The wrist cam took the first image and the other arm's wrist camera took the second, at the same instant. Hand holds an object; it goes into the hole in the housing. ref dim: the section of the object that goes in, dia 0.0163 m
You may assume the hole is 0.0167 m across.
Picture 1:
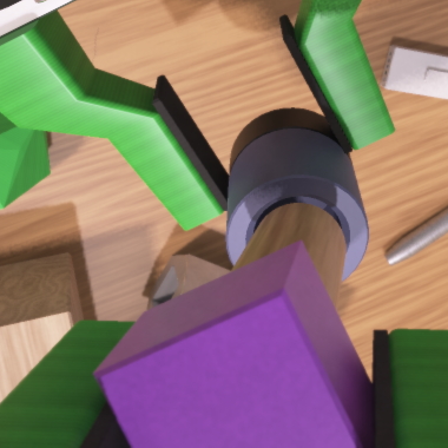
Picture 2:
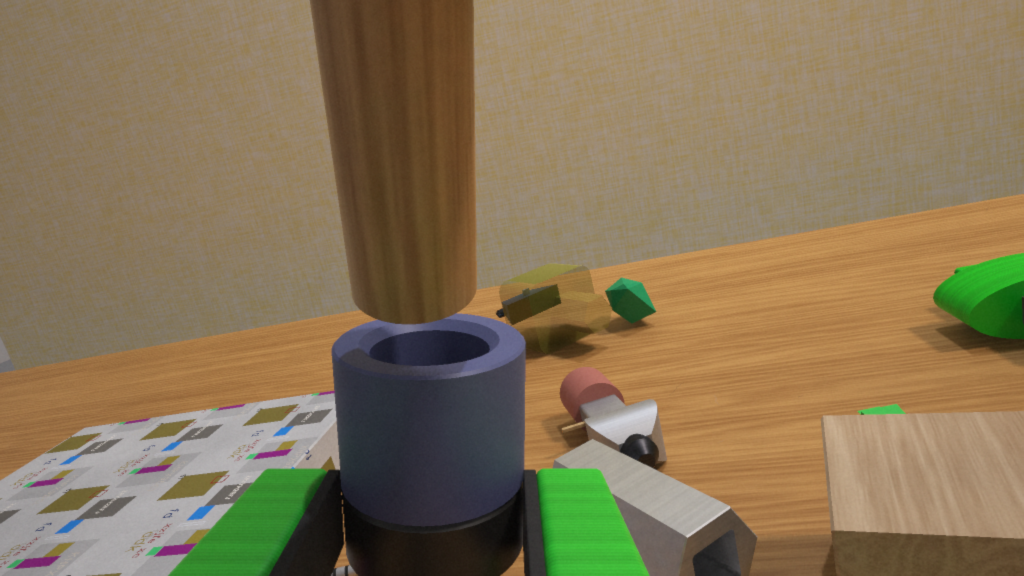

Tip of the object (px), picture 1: (299, 248)
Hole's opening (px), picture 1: (298, 239)
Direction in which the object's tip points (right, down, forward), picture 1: [0.04, -0.11, 0.99]
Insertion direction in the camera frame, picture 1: [-0.12, -0.39, 0.91]
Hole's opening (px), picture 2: (429, 339)
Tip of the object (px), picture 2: (414, 286)
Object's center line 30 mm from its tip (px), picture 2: (396, 50)
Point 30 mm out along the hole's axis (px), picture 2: (422, 117)
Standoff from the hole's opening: 9 mm
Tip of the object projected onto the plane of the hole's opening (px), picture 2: (417, 348)
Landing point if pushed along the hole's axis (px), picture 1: (296, 222)

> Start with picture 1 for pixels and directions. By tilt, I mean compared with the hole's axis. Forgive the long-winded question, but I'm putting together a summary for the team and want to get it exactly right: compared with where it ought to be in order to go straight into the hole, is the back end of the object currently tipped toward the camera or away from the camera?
Toward

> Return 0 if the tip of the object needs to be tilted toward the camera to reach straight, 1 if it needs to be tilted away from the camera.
0

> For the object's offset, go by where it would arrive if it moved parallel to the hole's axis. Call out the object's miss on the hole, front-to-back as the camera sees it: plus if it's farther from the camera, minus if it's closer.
-4 mm

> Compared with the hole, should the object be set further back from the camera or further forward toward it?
Further back

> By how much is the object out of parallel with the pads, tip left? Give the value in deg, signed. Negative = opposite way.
-1

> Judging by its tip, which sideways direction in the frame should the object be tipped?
Left
